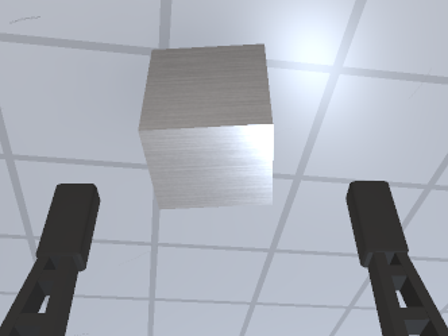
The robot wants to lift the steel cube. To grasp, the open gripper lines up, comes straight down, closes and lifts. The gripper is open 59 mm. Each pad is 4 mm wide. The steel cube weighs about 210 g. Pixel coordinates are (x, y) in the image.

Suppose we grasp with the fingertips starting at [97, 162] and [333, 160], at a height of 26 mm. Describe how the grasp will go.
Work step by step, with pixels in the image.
Way in: clear.
The fingers overlap it by 4 mm from their tips.
Width at the pads: 29 mm
Once gripped, the pads press on it head-on.
Weight: about 210 g
Center of mass: [211, 126], 1 mm horizontally from the middle of where it's gripped
The pads can hold that.
Answer: It's held firmly, and lifts cleanly.
